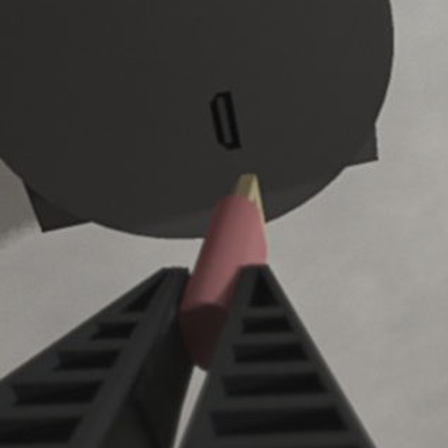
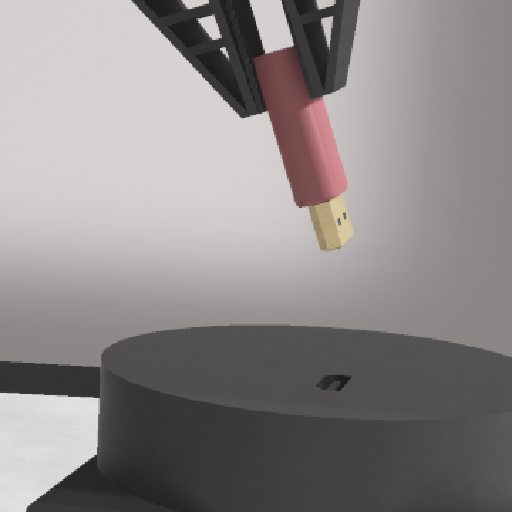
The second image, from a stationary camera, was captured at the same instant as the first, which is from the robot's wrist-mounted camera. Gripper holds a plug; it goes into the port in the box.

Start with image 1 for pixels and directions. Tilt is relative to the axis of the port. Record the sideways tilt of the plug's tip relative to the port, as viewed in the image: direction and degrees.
Right, 20.2°

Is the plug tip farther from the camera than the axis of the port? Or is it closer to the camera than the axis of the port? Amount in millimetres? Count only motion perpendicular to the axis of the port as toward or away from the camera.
6.2 mm farther

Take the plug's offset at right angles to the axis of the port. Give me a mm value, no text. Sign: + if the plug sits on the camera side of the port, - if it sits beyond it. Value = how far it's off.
-6.2

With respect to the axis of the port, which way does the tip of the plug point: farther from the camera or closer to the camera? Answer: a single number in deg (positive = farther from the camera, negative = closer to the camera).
-1.5

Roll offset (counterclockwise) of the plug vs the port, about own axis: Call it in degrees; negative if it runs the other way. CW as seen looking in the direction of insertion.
0.0

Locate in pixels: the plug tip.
(249, 202)

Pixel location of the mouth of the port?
(225, 122)

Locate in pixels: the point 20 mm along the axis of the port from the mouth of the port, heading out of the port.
(238, 159)

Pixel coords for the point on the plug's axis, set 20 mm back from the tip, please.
(231, 268)

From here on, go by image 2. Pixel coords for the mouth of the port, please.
(332, 382)

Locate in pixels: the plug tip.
(337, 243)

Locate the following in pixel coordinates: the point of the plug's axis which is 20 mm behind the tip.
(306, 139)

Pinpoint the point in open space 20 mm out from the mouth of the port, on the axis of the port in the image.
(340, 279)

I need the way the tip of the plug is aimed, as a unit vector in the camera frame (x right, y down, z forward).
[0.27, 0.94, 0.20]

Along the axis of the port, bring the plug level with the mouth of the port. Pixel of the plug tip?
(327, 388)

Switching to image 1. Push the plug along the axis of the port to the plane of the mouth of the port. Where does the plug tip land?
(229, 146)
